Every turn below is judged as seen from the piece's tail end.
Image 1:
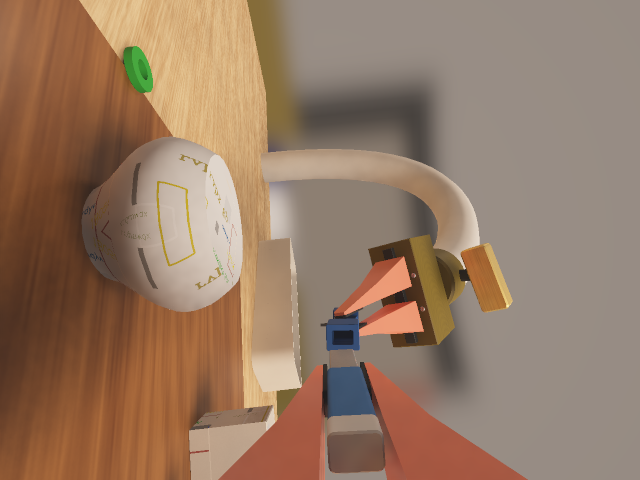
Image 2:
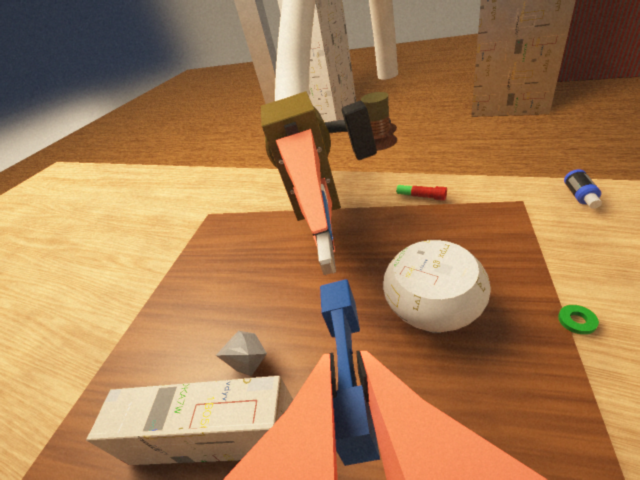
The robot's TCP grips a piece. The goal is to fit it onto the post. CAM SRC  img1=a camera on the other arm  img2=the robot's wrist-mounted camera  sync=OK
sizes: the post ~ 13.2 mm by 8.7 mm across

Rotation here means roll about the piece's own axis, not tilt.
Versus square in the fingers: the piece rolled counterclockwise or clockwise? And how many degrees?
12 deg counterclockwise
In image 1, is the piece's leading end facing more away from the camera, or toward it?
Toward
